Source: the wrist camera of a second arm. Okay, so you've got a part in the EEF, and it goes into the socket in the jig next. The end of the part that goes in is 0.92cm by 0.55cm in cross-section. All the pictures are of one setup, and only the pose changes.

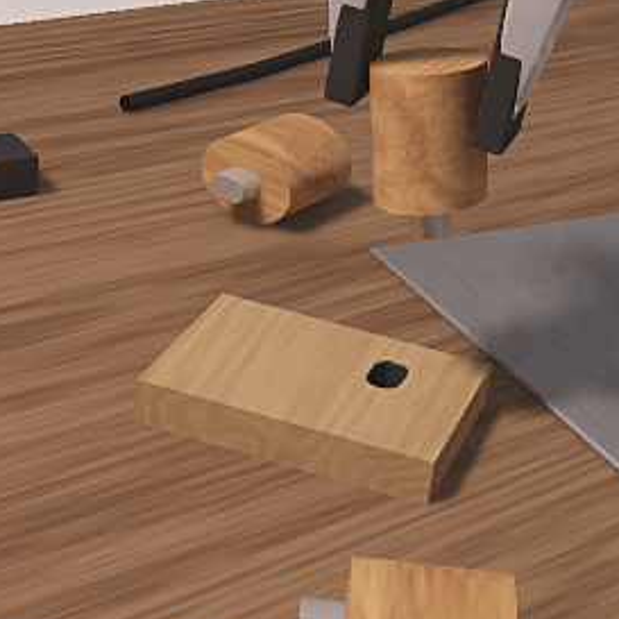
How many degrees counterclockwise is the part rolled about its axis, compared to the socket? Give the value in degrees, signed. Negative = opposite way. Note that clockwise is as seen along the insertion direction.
-1
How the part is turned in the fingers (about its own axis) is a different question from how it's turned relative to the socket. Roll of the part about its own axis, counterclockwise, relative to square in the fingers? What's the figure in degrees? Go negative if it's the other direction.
-1
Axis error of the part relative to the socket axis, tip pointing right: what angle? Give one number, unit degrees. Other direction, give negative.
+9
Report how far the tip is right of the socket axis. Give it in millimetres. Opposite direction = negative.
+4.0
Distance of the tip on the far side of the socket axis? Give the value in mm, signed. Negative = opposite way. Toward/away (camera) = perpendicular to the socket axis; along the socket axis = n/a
-0.6
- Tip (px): (431, 232)

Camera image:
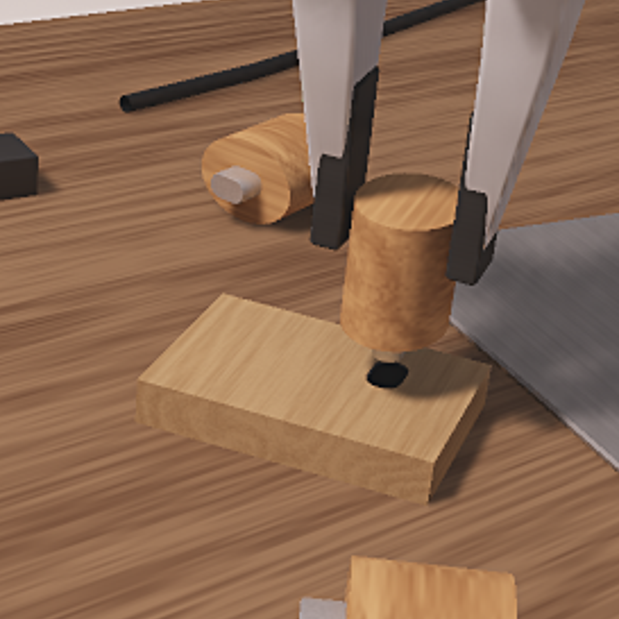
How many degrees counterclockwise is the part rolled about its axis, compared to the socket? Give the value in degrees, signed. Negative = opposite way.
0
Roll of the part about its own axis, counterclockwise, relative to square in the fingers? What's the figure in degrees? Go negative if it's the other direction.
0
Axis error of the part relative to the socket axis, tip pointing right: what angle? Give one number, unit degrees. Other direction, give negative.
0
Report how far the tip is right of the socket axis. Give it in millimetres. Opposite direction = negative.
0.0
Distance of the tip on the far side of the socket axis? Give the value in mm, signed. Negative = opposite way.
0.0
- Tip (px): (390, 350)

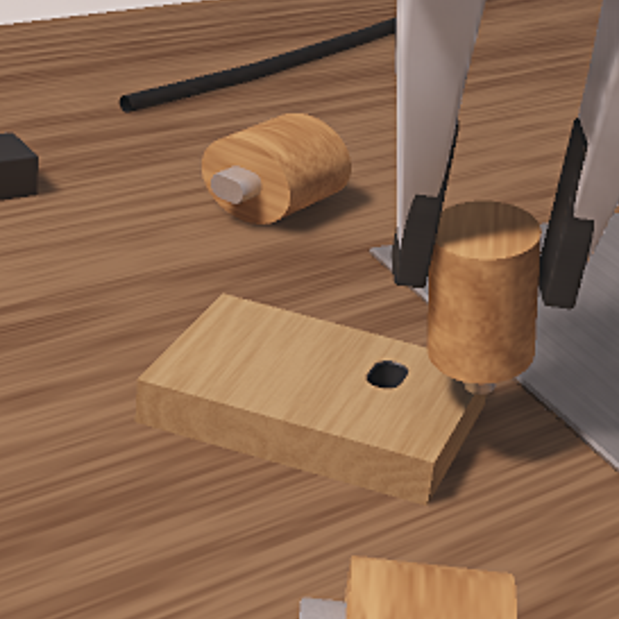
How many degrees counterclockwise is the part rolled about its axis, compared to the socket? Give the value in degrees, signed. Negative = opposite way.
+14
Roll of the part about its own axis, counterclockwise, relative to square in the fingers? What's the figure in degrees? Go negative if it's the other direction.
-7
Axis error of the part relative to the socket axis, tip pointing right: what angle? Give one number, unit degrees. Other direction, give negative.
+7
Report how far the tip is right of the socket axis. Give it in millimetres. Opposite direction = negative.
+16.1
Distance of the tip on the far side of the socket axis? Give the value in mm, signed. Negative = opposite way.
-3.7
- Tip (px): (479, 381)

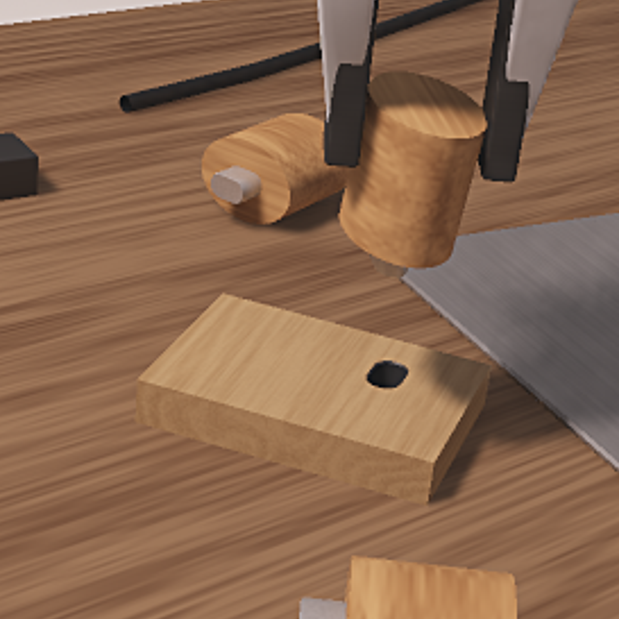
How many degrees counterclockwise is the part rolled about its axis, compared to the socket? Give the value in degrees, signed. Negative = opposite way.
+33
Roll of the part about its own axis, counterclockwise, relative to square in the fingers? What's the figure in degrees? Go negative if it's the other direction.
+12
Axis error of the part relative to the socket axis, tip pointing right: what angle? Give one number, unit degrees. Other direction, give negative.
-6
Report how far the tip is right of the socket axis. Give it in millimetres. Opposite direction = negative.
-2.5
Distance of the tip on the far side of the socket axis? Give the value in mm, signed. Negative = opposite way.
-8.6
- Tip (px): (387, 264)

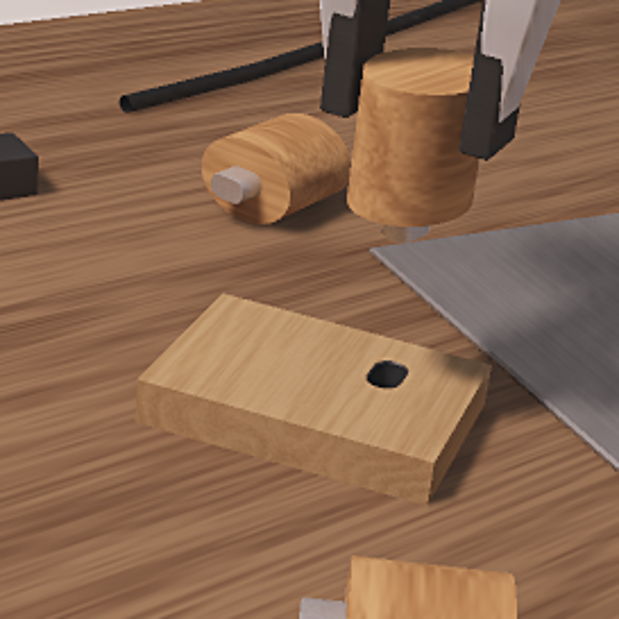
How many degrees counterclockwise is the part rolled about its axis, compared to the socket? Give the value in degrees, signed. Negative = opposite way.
-22
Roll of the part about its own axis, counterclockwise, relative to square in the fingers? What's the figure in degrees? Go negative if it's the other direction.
-16
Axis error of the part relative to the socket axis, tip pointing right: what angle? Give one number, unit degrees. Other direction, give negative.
0
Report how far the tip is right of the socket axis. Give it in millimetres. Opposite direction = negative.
-0.3
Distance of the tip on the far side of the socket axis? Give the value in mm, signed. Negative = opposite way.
-1.4
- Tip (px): (405, 233)

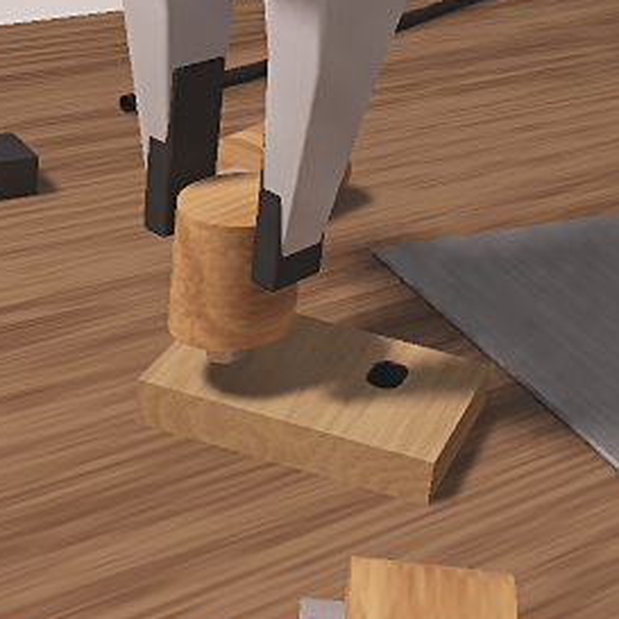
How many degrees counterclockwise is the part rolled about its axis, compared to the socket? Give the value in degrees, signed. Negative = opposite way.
-20
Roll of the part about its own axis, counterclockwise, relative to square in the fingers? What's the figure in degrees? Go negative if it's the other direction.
0
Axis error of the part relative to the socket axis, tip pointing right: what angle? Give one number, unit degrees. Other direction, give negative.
0
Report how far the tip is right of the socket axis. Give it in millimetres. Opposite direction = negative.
-27.4
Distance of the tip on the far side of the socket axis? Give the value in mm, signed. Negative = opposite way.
-6.9
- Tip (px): (229, 352)
